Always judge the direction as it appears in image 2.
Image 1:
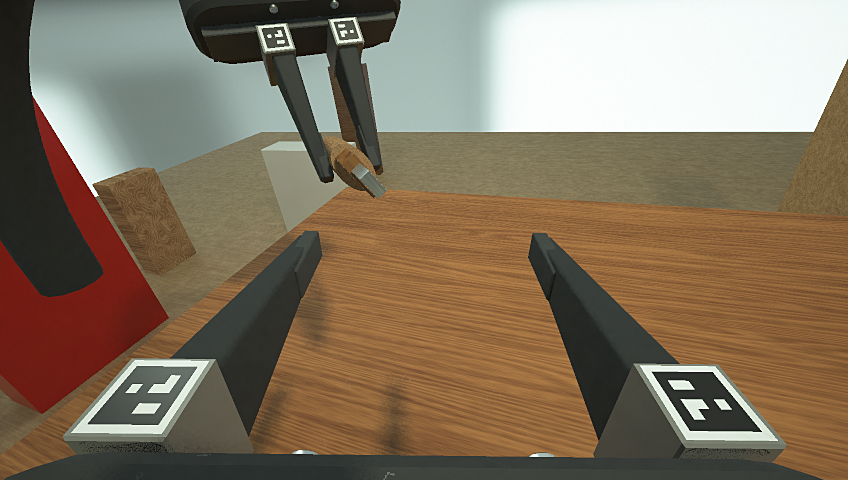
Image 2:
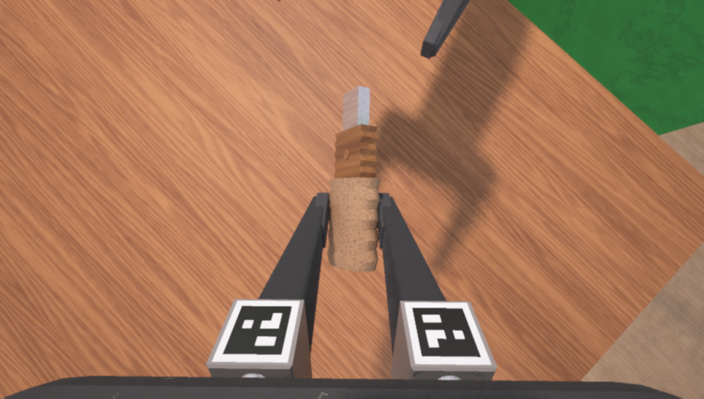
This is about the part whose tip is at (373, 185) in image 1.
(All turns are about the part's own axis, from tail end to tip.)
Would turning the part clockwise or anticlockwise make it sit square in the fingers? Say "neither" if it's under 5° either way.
anticlockwise
